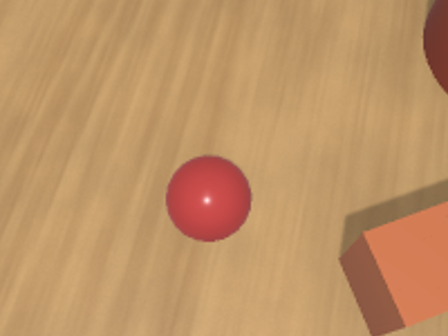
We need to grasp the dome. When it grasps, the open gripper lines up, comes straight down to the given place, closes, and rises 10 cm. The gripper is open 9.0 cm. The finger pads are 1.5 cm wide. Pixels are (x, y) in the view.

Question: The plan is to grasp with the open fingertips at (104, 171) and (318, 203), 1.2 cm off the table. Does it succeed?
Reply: No.
